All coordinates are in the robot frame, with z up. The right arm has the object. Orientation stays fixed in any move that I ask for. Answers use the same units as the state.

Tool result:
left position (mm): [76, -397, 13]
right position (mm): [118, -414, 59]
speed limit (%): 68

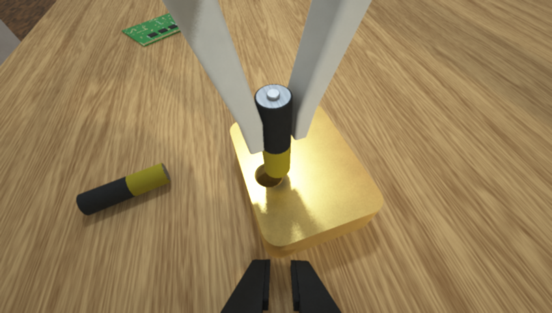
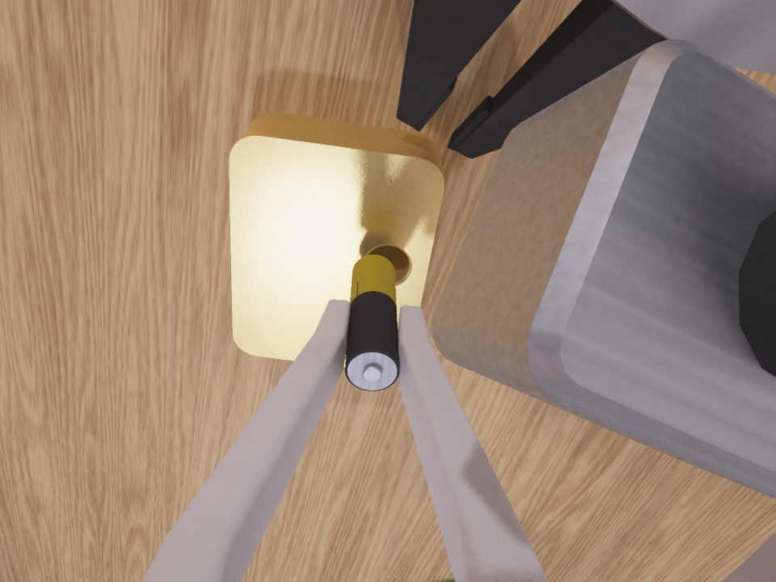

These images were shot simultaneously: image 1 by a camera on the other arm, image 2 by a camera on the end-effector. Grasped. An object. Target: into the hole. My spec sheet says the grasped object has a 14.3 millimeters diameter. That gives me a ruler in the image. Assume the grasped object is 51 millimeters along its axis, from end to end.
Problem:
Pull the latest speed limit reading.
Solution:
68%

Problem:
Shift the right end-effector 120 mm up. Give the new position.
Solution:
[118, -414, 179]
